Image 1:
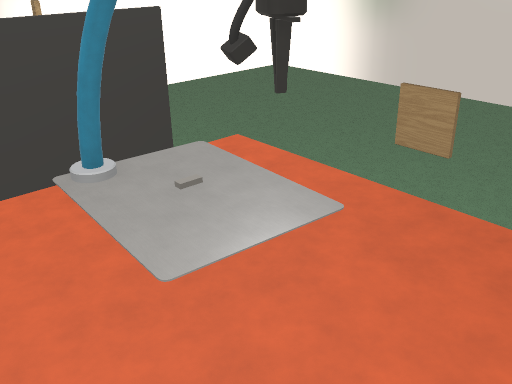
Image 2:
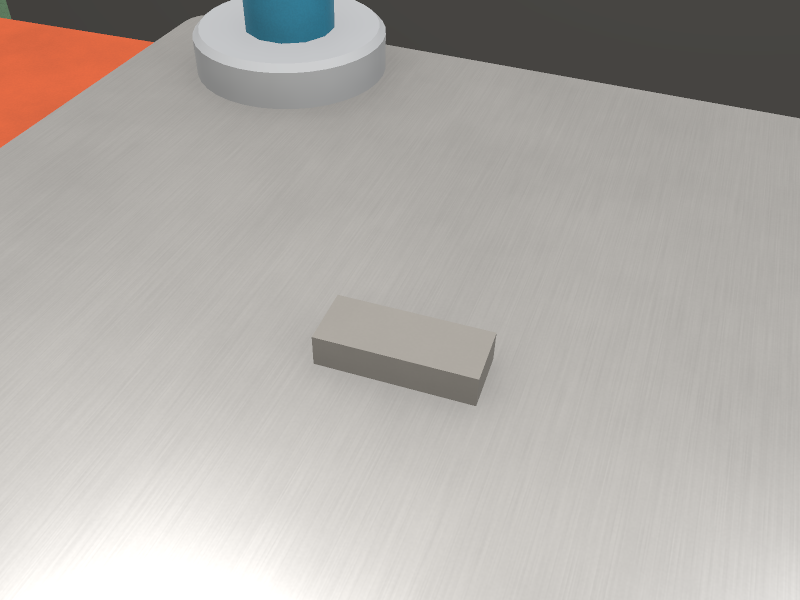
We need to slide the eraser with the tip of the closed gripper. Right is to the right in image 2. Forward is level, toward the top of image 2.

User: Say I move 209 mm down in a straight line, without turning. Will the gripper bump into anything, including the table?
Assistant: Yes
